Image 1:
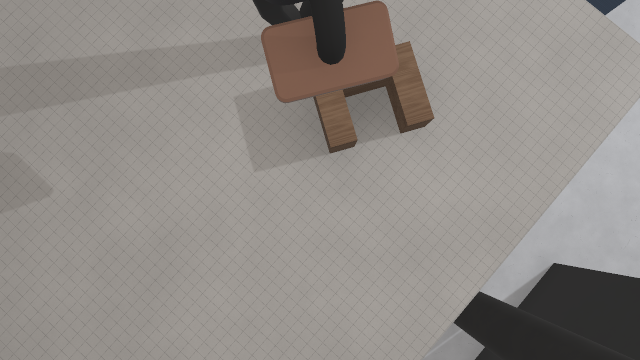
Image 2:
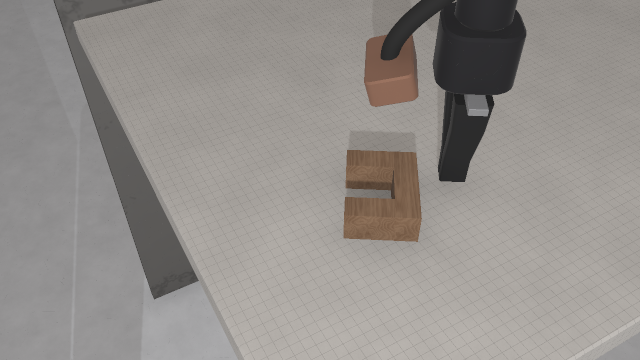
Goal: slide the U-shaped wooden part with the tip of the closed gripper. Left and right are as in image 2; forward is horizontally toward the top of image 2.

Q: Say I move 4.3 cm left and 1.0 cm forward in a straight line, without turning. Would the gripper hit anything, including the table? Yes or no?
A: Yes
